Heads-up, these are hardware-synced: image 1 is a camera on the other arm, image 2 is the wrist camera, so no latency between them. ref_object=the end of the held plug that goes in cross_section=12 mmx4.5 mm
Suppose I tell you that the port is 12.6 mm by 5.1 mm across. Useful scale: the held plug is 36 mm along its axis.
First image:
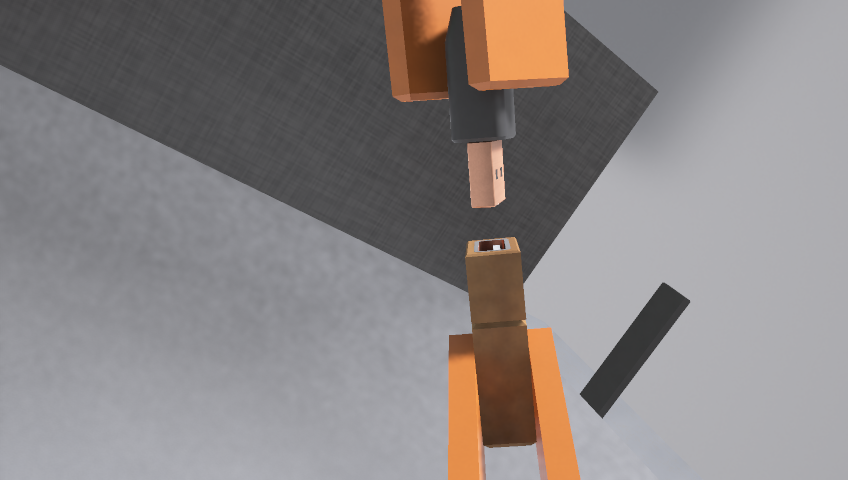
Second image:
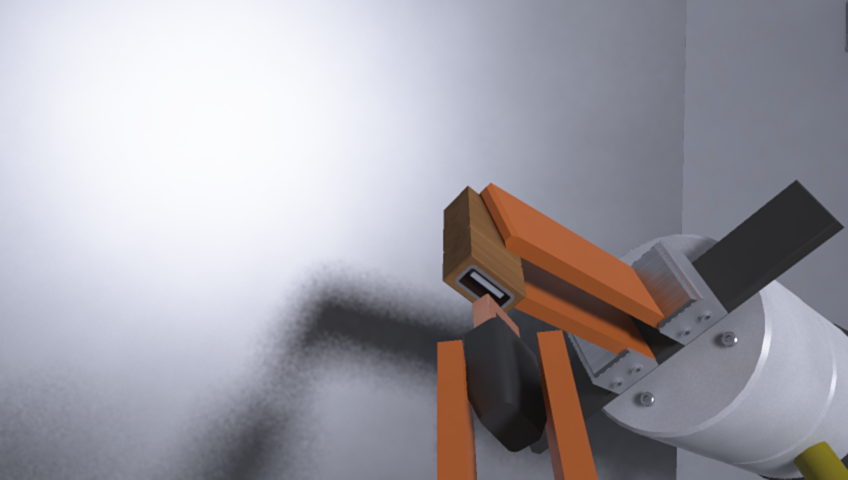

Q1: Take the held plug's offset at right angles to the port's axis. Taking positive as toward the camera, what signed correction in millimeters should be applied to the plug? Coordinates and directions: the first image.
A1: -2.6 mm
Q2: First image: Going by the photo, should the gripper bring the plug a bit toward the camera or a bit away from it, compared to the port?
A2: A bit away from the camera, 2.6 mm.
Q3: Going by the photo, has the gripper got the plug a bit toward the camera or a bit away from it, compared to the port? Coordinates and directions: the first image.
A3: A bit toward the camera, 2.6 mm.
